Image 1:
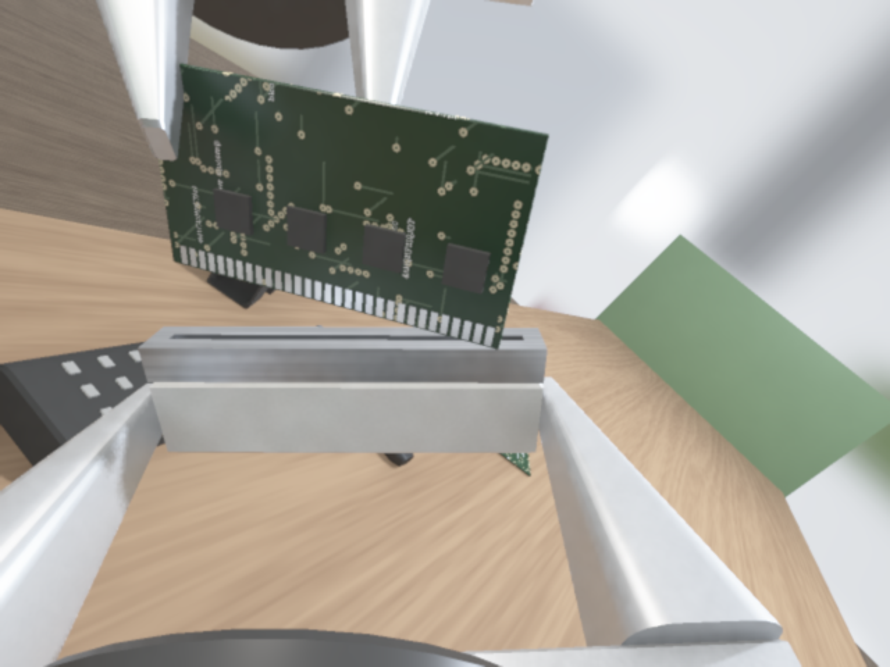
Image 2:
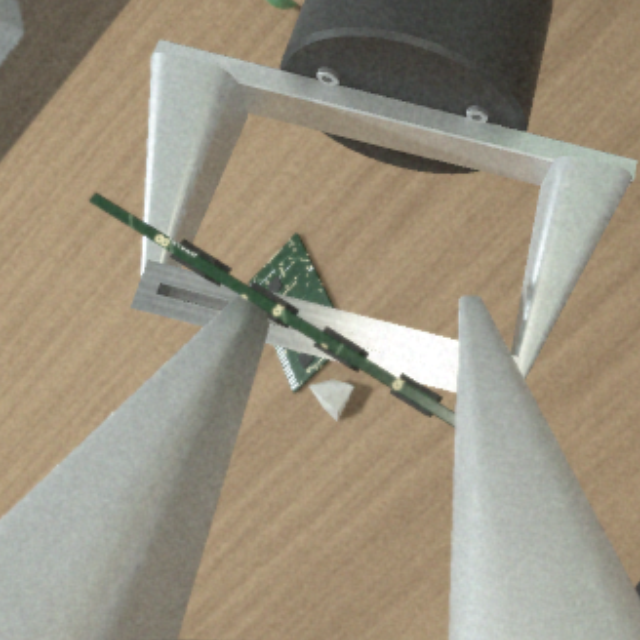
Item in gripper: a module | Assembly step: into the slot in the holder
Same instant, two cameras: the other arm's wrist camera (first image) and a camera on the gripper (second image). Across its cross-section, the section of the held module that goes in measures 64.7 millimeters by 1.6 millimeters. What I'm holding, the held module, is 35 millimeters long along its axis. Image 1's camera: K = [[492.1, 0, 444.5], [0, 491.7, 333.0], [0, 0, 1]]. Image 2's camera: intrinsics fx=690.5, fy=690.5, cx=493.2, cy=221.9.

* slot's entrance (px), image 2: (329, 333)
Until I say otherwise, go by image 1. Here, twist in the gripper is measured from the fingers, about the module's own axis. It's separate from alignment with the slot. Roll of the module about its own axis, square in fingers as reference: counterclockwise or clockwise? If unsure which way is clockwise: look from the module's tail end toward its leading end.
clockwise
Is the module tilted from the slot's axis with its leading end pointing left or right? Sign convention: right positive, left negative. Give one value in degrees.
-6
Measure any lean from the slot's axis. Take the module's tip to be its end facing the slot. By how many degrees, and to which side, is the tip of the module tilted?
6° to the left
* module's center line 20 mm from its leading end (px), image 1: (330, 193)
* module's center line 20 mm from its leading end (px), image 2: (312, 331)
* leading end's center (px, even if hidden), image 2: (341, 348)
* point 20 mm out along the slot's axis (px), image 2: (313, 329)
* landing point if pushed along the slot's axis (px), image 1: (331, 332)
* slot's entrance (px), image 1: (348, 337)
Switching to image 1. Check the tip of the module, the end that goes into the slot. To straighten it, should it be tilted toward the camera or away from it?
Toward the camera
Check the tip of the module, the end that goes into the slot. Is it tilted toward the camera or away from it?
Away from it
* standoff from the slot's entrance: 6 mm
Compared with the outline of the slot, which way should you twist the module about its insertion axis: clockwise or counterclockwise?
Twist it counterclockwise.
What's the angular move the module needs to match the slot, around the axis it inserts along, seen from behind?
16 degrees counterclockwise
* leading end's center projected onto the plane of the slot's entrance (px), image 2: (345, 348)
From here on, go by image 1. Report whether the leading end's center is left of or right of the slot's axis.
left
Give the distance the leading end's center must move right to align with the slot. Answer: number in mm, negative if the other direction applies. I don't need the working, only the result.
+3
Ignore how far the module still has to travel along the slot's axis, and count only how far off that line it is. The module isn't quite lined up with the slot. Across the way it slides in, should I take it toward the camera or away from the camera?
toward
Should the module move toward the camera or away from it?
toward
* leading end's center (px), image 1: (328, 302)
